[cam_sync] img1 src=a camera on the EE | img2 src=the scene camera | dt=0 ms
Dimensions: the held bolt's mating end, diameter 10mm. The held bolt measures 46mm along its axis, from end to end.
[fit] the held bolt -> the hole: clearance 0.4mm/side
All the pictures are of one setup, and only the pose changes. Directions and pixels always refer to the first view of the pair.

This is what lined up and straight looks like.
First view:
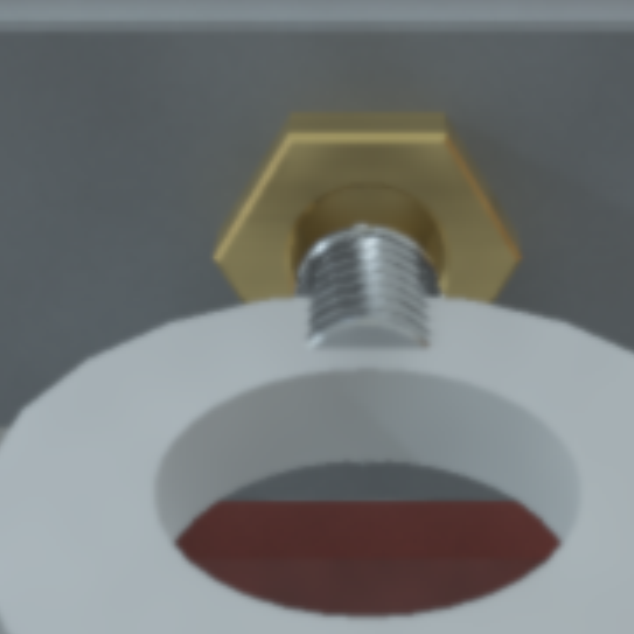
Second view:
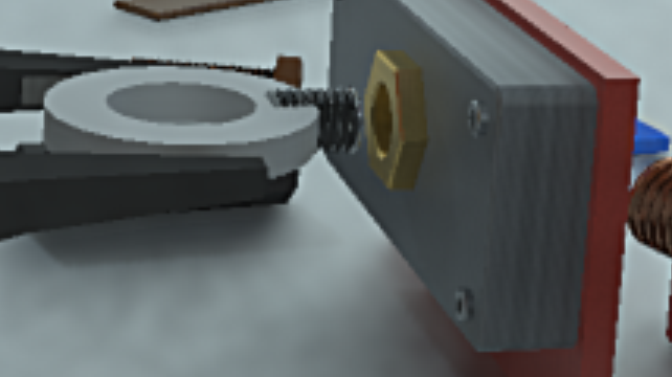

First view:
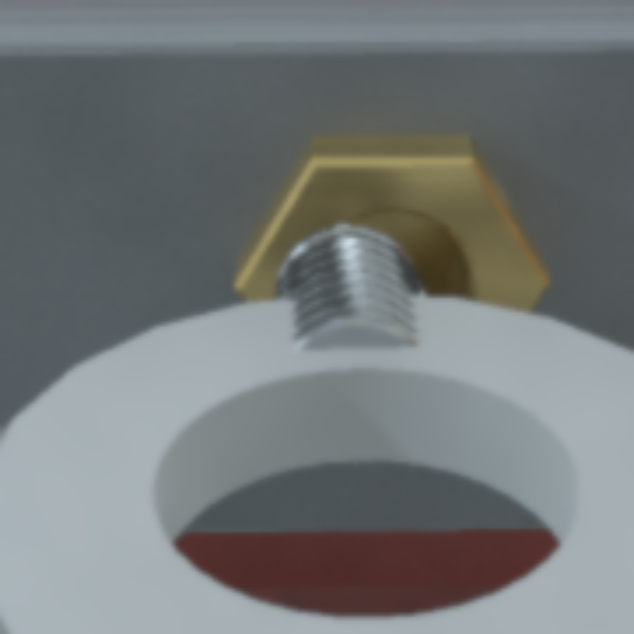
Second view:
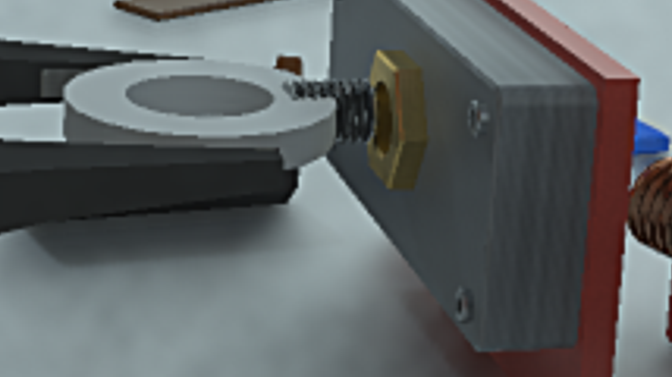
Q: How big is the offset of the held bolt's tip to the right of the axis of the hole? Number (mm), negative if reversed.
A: -3.0

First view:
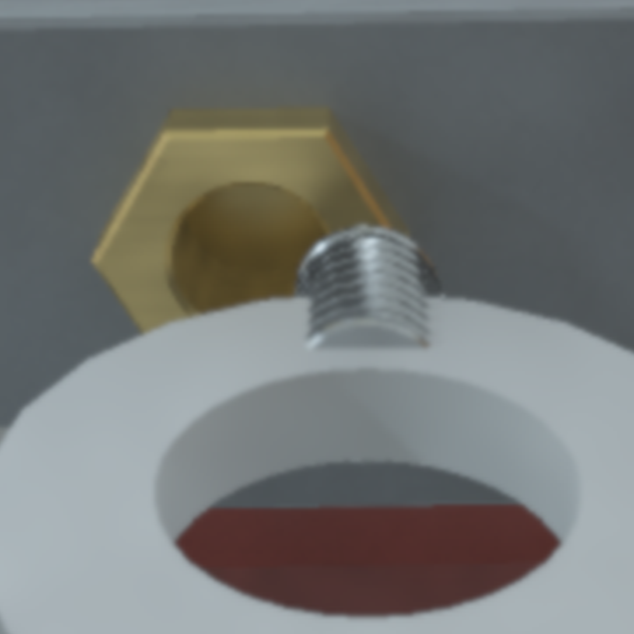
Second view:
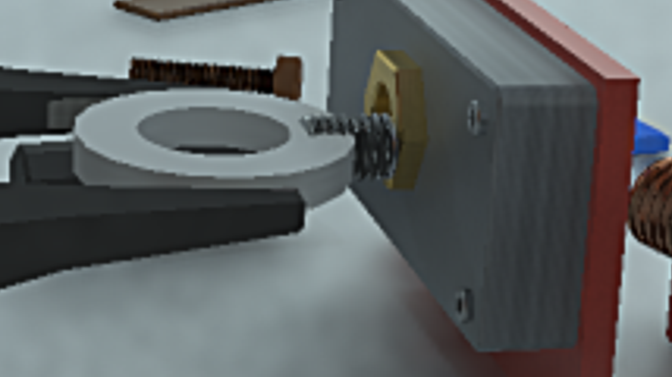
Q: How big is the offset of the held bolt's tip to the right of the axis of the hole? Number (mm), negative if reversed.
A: 8.0
